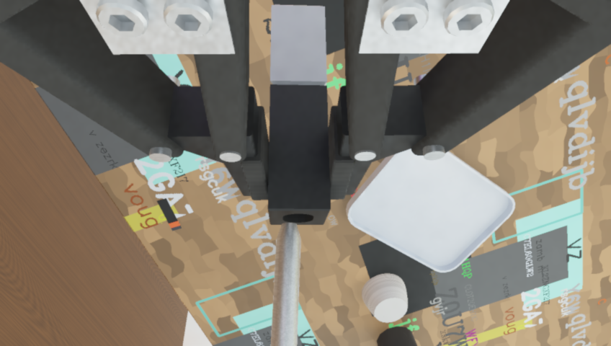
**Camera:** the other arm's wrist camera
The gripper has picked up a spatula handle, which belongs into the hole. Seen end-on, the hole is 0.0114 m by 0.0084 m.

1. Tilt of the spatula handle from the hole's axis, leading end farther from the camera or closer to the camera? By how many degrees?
4 deg closer
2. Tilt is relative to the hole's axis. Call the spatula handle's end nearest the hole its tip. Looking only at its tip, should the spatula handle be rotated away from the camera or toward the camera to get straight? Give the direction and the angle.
Away from the camera, 4°
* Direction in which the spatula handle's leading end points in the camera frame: [0.04, -0.97, 0.24]
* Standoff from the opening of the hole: 3 mm
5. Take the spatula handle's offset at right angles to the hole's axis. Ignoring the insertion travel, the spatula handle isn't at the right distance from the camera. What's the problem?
It's too close to the camera.
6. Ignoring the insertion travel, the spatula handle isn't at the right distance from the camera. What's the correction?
Move it farther from the camera.
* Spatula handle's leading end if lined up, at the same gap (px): (298, 228)
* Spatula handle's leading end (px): (289, 223)
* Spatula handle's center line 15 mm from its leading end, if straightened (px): (288, 283)
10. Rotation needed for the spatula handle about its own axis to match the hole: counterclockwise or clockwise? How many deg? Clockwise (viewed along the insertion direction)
16 deg counterclockwise
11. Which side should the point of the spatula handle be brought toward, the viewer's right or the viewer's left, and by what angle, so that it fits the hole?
The viewer's left, 2°
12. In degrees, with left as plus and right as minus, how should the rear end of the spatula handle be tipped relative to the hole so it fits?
-2°
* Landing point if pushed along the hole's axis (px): (289, 213)
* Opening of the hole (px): (298, 218)
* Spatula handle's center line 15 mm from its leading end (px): (286, 283)
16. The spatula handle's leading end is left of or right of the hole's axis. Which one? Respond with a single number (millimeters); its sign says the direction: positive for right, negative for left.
-2
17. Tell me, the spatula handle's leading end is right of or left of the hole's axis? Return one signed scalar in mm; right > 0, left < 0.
-2
